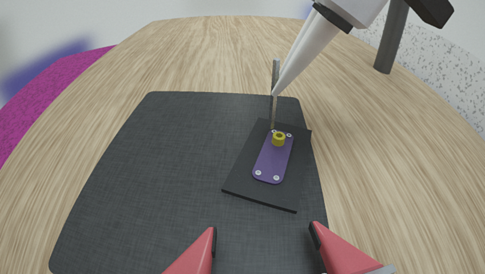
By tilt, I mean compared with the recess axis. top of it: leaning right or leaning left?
left

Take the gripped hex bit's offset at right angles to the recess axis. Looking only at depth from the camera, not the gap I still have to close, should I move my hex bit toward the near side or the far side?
Toward the near side.

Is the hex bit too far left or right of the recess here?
left
